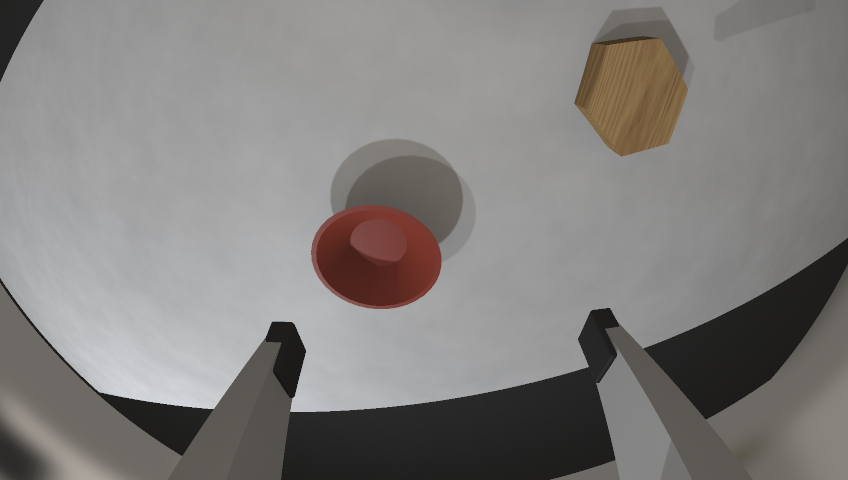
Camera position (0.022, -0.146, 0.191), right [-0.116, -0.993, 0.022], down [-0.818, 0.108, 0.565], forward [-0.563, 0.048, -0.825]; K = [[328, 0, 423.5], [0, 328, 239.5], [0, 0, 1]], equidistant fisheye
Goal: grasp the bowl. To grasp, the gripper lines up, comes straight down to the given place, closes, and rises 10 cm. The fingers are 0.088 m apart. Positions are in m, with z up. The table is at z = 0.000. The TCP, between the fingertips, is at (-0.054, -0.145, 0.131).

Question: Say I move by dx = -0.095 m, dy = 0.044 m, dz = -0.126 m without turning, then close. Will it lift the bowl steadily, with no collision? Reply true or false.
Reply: false
